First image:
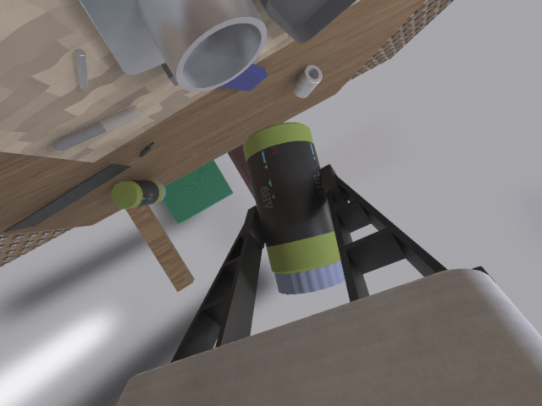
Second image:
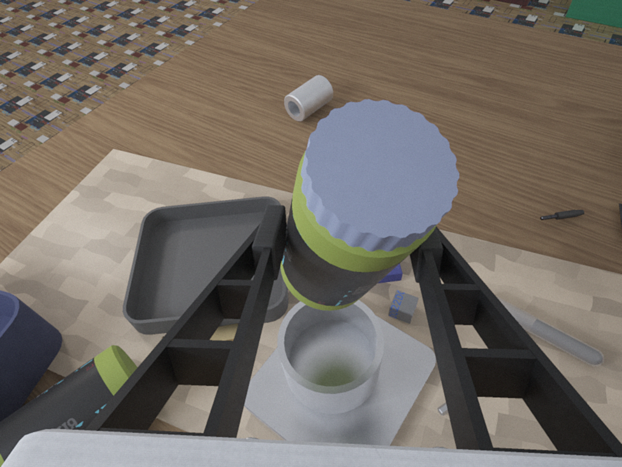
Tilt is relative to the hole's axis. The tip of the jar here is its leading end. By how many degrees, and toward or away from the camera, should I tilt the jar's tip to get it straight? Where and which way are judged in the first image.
13 degrees, toward the camera.

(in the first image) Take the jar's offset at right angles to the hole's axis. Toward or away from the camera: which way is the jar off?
Away from the camera

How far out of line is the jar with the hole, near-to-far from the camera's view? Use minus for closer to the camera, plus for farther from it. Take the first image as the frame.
+15.8 mm

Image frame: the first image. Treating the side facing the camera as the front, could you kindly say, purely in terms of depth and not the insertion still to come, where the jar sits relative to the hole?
Behind it

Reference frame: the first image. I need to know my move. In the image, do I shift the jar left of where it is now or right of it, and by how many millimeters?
Left of it, 4.6 mm

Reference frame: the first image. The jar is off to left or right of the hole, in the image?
Right

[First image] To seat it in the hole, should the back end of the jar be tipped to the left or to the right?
right

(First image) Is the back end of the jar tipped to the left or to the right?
left

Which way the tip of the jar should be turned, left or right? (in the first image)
It should be turned to the left.
